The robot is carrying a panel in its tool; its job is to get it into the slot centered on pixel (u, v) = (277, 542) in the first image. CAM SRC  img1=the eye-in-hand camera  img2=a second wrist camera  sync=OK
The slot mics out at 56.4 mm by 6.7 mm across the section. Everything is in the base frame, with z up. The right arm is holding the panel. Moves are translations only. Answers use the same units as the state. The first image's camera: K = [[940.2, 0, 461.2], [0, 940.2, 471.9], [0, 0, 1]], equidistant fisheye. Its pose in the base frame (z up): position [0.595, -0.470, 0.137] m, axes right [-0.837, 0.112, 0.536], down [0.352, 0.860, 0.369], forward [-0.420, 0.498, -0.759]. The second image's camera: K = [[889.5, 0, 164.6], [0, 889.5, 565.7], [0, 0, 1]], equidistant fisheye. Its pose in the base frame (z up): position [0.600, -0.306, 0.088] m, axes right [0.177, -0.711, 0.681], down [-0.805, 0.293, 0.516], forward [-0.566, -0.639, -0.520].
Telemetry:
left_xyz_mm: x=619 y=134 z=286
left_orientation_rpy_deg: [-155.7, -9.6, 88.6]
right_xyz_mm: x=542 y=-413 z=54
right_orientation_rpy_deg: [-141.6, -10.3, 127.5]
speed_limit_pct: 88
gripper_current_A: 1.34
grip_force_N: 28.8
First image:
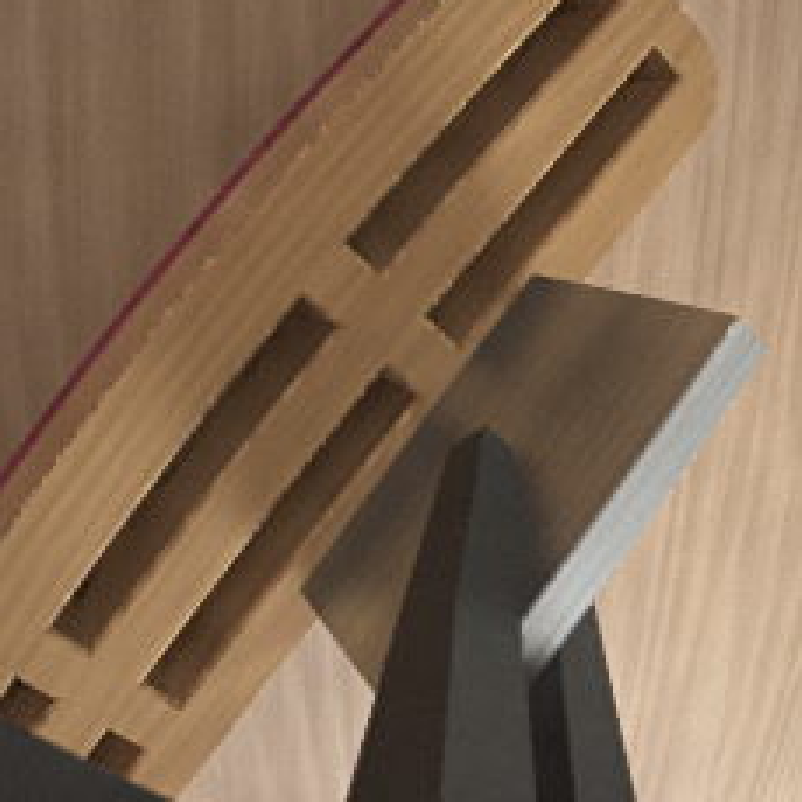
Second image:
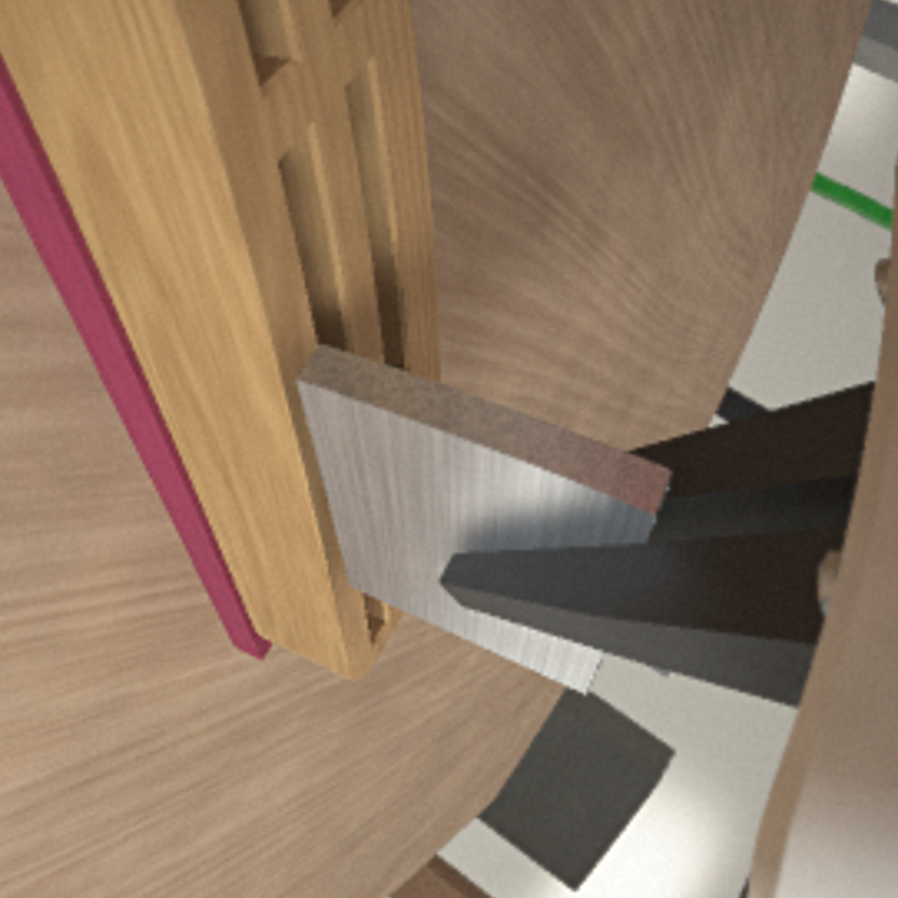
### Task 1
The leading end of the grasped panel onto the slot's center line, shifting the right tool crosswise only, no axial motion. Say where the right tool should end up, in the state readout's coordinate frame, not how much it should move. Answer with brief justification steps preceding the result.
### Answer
Now at x=542 y=-413 z=54
Move by x=25 y=8 z=-1
x: 542 + 25 = 567
y: -413 + 8 = -405
z: 54 - 1 = 53
So: x=567 y=-405 z=53

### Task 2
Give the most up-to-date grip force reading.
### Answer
28.8 N

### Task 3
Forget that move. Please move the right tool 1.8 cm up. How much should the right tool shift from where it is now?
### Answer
x=0 y=0 z=18
